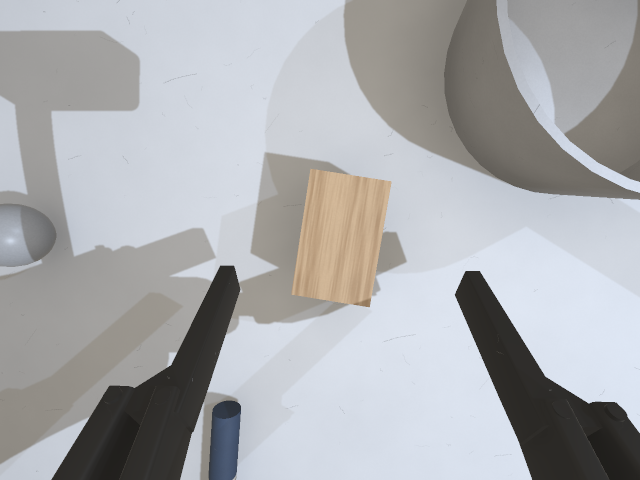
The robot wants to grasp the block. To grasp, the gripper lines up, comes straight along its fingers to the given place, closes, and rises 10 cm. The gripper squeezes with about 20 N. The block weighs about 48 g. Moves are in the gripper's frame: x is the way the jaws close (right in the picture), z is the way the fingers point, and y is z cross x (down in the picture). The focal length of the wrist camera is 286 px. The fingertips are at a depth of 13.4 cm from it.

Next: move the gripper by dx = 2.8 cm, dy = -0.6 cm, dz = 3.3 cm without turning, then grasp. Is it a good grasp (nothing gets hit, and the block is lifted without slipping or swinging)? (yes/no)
no

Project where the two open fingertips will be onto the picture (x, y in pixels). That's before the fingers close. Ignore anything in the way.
[302, 227] and [494, 231]
